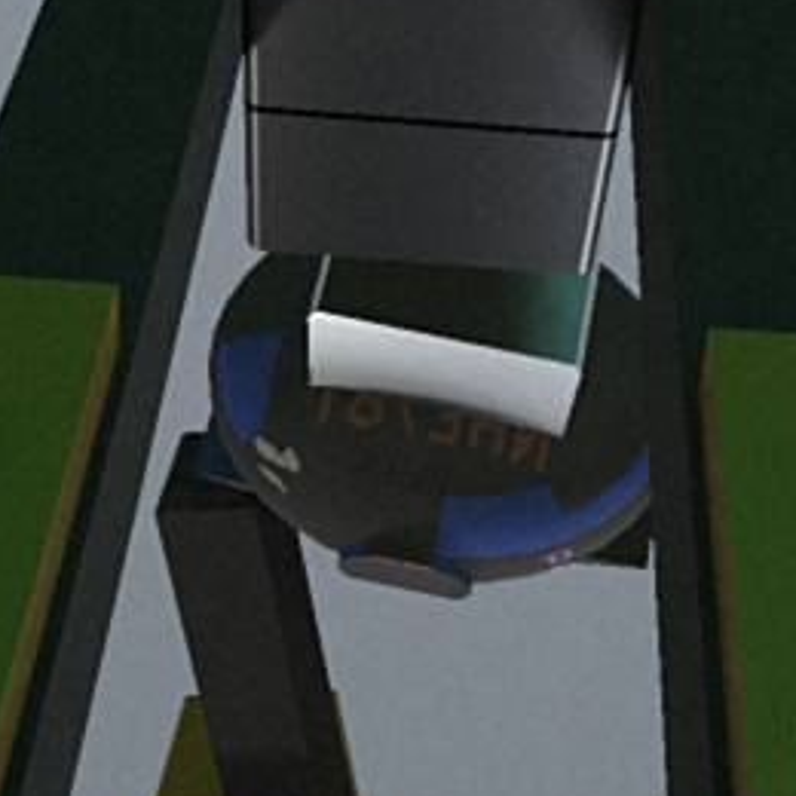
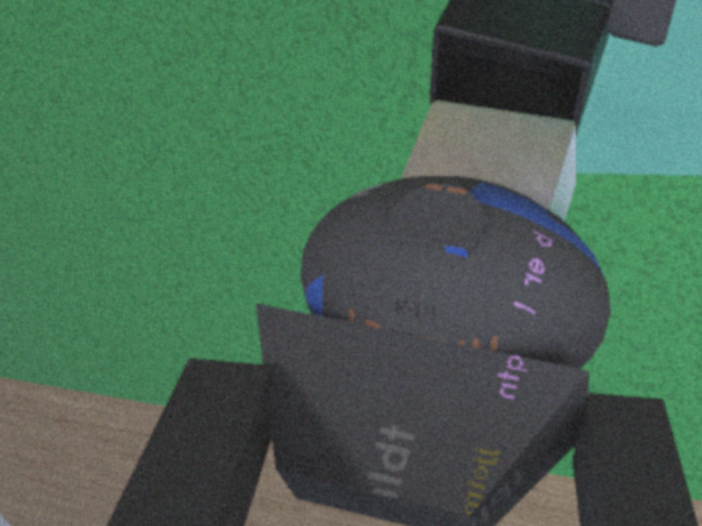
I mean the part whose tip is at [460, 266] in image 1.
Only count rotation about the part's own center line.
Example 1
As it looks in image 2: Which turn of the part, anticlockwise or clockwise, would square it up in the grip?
clockwise

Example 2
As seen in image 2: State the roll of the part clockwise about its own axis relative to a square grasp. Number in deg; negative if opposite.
-10

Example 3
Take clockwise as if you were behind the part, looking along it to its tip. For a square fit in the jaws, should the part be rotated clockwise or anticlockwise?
clockwise
